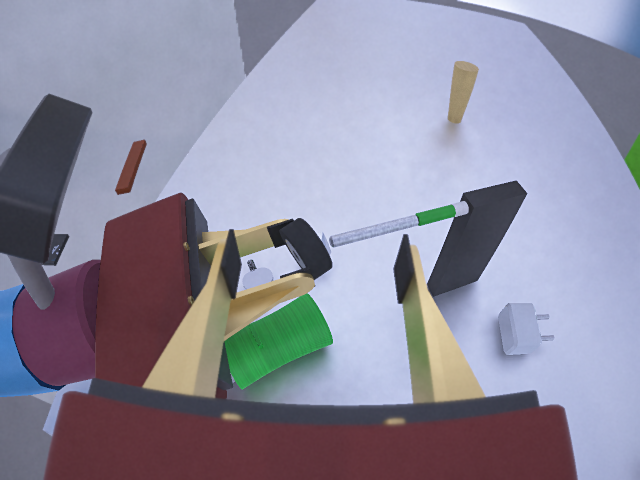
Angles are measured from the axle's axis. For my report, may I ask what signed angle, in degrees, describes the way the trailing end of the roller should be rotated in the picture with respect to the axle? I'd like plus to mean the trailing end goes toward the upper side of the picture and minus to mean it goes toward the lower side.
+19°
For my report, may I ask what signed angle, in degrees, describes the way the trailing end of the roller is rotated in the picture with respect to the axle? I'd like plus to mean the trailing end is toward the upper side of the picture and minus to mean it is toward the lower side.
-19°
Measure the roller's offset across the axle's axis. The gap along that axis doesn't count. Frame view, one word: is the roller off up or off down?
up
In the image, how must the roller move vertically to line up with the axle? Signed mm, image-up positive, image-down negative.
-1.7 mm
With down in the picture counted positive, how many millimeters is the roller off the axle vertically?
-1.7 mm
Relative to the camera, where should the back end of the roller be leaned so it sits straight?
Away from the camera
